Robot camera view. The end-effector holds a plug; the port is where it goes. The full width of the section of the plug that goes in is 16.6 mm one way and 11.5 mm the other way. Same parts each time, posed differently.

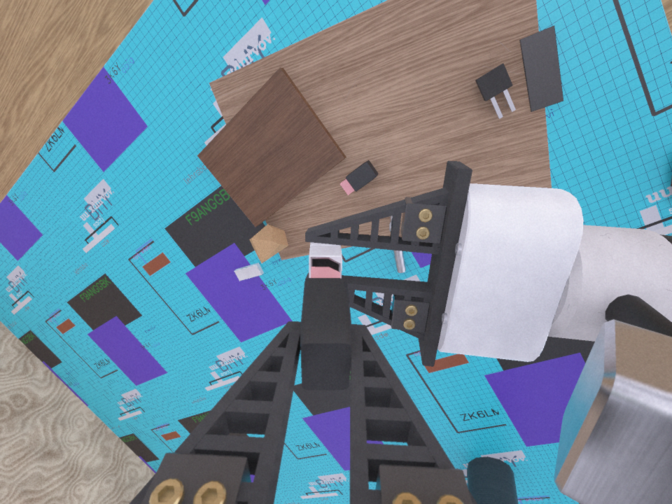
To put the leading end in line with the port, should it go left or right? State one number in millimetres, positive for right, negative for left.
-0.1
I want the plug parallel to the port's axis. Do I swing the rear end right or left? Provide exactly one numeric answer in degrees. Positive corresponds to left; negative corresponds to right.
0
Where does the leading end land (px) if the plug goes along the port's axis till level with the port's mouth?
(325, 270)
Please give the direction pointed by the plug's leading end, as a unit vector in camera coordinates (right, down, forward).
[-0.03, -0.50, 0.86]

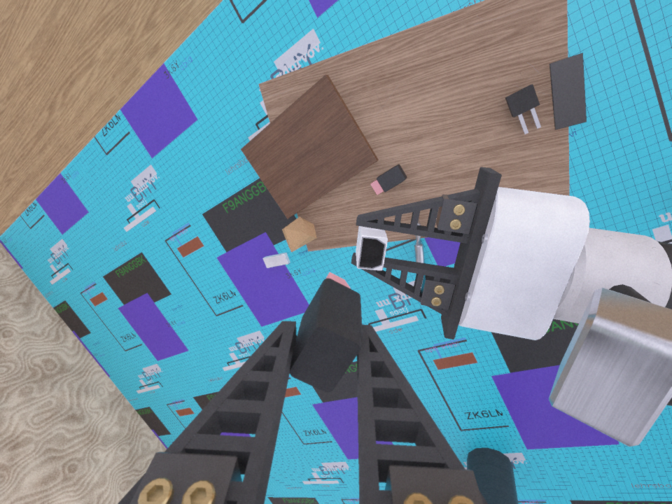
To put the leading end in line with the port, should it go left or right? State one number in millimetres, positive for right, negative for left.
+19.5
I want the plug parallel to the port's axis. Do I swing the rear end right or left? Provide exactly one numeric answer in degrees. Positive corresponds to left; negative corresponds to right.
-1
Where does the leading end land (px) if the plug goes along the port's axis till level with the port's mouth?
(335, 250)
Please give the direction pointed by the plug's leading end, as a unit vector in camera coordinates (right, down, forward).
[0.05, -0.34, 0.94]
